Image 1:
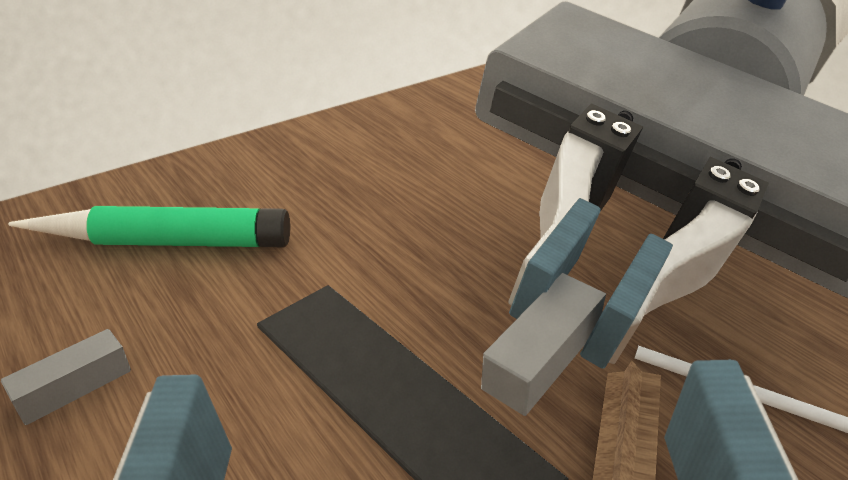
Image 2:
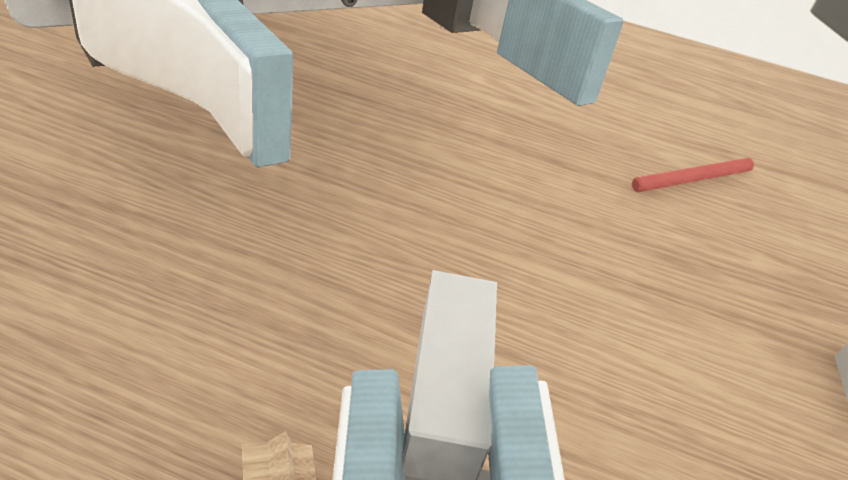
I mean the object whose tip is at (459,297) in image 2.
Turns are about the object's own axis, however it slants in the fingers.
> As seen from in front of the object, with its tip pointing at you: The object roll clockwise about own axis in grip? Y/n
No
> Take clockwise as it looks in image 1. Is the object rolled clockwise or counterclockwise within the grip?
Counterclockwise
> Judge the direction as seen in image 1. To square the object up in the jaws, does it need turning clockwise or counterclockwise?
Clockwise
